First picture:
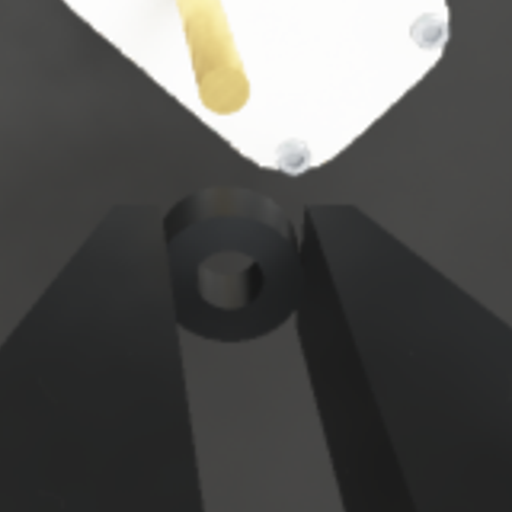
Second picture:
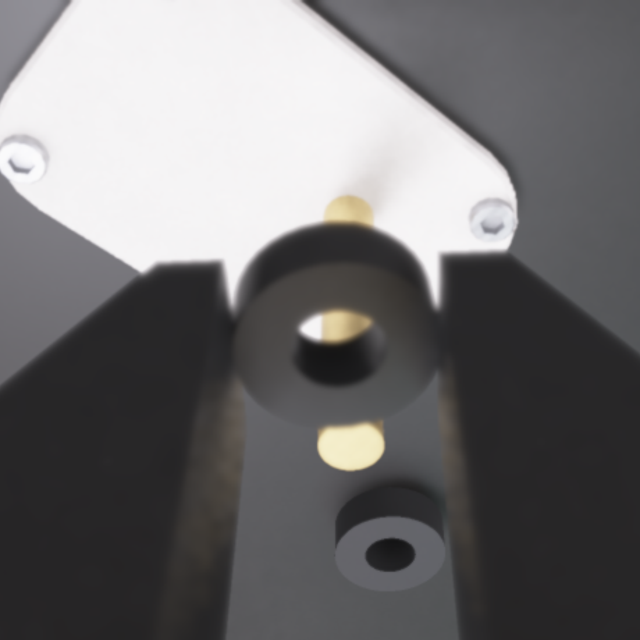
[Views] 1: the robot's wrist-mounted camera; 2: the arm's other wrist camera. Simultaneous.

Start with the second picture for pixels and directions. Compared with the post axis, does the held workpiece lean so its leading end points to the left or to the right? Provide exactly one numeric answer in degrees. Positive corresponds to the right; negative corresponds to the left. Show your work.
Leading end at [333, 304]
10 mm back along its center line: [342, 378]
If it were straight, that would be at [333, 379]
The difference has a component of 9.2 px to the right
At about 12.87 px/mm, that's 9.2 / 12.87 = 0.7 mm
Its rear end leans asin(0.7 / 10) = 4° that way, so its leading end points to the left
Final answer: -4

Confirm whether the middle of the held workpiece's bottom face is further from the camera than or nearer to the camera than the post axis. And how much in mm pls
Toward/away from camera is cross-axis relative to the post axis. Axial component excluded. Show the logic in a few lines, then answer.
The second picture: leading end at [333, 304], post at [351, 446]
The first picture: leading end at [226, 247], post at [224, 91]
Let g be the gap along the axis, d the offset away from the second picture's camera, and s the offset to the right in the second picture
s ≈ -1.5 mm
In the second picture it looks -12.0 mm out along the axis: 0.68 g + 0.73 d + 0.01 s = -12.0
In the first picture it looks 17.7 mm out along the axis: 0.46 g - 0.84 d - 0.3 s = 17.7
Solving: g = 2.8 mm, d = -19.0 mm
Final answer: 19.0 mm nearer

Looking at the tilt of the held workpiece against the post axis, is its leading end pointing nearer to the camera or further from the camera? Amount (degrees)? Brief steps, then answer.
If it were straight, the held workpiece would be seen about 36° from end-on
It's seen about 36° from end-on
Its rear end leans 36 - 36 = 0°
Final answer: 0 degrees

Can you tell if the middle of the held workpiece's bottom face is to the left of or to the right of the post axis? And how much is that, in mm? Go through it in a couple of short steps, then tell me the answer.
Leading end at [333, 304], post at [351, 446]
Gap along the axis ≈ 2.8 mm
Pushed straight on, it lands at [334, 284]
Its miss has a component of 16.4 px to the left
Scale that way ≈ 10.98 px/mm
Offset = 16.4 / 10.98 = 1.5 mm
Final answer: 1.5 mm left
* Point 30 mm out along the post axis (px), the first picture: [267, 237]
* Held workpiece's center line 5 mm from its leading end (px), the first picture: [228, 272]
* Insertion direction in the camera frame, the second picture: [-0.07, -0.64, 0.77]
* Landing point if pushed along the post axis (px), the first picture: [223, 233]

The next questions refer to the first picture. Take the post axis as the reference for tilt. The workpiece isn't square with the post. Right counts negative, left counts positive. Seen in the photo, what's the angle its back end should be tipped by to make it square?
-4°

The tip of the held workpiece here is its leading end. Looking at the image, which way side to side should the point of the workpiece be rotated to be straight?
Left
